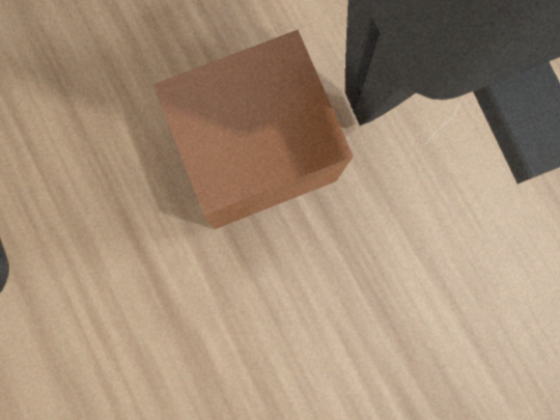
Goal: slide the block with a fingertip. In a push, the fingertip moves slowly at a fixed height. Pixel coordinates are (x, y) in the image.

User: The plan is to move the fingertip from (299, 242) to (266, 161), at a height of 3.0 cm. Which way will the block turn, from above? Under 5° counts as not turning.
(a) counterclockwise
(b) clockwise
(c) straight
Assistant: c
